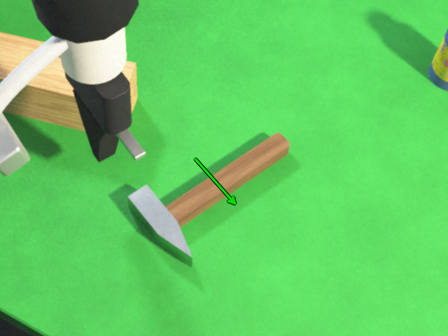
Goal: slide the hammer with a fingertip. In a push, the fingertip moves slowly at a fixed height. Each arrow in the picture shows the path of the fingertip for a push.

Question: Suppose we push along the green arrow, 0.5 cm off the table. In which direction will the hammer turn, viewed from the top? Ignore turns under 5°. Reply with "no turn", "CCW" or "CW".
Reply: CW
